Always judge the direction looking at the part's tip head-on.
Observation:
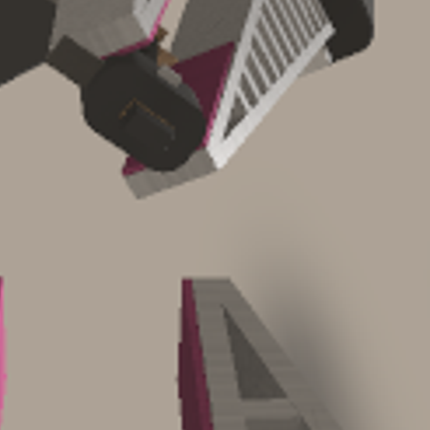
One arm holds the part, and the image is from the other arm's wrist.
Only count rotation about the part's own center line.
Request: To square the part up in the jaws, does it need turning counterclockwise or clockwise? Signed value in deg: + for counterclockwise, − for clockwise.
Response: -25

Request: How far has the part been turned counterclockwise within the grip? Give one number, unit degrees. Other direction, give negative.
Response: 25
